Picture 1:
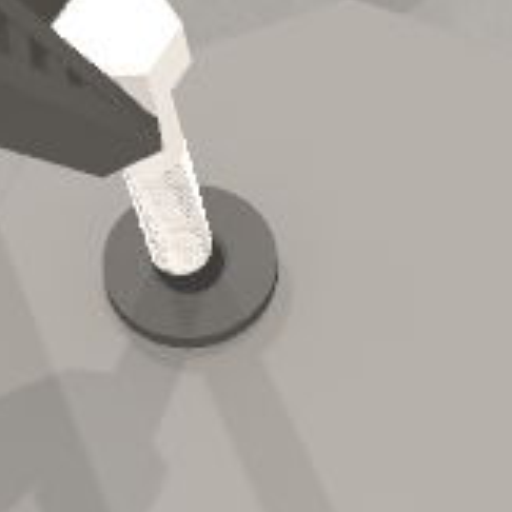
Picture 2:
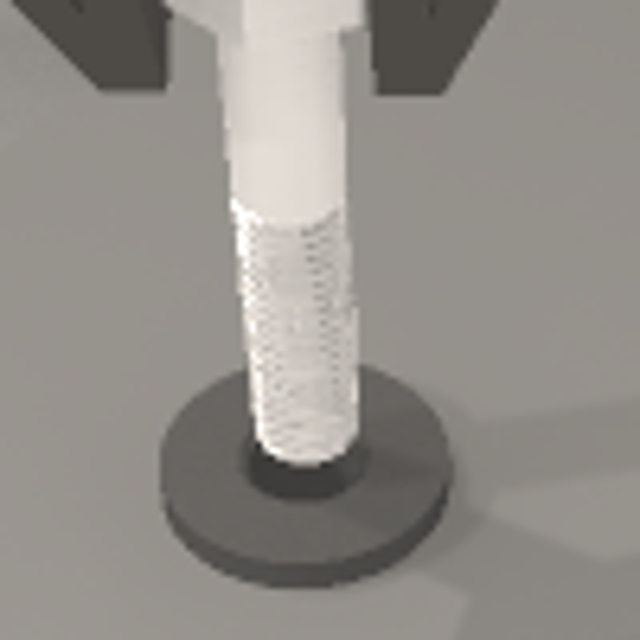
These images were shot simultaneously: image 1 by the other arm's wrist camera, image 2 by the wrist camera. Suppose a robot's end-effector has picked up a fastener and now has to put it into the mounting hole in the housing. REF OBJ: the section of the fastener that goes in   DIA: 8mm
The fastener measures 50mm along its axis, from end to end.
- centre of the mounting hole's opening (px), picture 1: [189, 259]
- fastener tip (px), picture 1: [181, 248]
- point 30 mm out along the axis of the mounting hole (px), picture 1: [173, 133]
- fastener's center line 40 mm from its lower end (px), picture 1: [128, 73]
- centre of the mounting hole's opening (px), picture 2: [304, 456]
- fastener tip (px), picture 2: [307, 427]
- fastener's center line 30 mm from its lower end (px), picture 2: [285, 125]
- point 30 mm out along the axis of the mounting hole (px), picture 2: [284, 142]
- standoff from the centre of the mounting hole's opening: 3.9 mm
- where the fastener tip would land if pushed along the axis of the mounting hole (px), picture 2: [309, 463]
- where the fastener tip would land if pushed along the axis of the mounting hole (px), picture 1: [183, 263]
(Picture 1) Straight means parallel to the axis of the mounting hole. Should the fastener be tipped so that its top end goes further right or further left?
right
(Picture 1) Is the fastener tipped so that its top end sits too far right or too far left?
left
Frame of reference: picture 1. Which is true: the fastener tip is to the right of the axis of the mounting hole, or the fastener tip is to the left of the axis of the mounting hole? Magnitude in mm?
left, 0.8 mm
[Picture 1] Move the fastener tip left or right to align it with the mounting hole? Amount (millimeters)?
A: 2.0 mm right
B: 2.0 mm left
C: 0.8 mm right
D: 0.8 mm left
C
